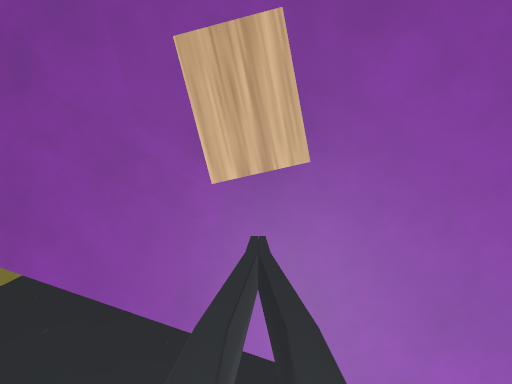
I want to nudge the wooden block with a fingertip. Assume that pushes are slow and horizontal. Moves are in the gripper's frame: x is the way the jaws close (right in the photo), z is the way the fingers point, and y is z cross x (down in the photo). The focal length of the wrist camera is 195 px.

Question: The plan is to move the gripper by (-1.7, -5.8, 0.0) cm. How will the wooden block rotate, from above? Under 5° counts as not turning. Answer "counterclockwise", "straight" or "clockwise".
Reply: clockwise

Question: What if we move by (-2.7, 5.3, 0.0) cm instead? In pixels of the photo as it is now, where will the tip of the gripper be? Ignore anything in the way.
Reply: (219, 324)

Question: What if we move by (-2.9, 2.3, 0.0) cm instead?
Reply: (214, 284)
